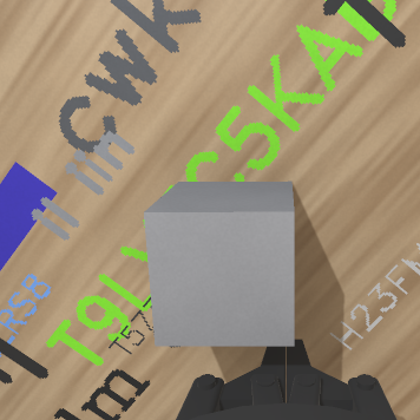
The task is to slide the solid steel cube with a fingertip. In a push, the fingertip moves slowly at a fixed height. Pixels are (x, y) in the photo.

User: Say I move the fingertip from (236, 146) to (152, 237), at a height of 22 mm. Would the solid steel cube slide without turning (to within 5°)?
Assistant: No.
